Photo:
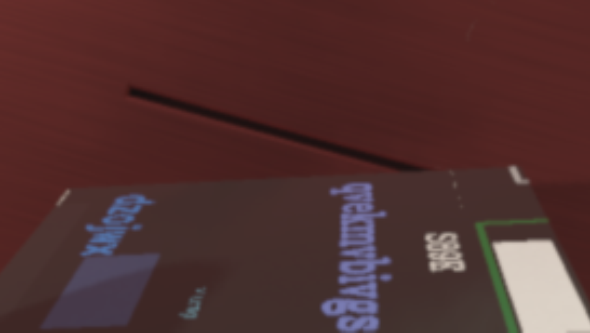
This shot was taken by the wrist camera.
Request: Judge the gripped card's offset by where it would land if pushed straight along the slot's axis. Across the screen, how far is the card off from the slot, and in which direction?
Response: 4.8 mm to the left

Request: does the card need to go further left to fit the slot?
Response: no

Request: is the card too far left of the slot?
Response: yes

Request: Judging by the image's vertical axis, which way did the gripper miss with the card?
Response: Down

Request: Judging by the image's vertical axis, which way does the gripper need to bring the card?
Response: Up

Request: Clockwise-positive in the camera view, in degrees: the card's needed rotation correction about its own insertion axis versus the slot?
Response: 19°

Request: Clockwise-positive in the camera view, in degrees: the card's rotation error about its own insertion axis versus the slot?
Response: -19°

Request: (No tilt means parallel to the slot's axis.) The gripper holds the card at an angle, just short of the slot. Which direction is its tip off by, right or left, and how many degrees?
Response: Right, 3 degrees

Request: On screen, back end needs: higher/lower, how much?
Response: Higher, 3°
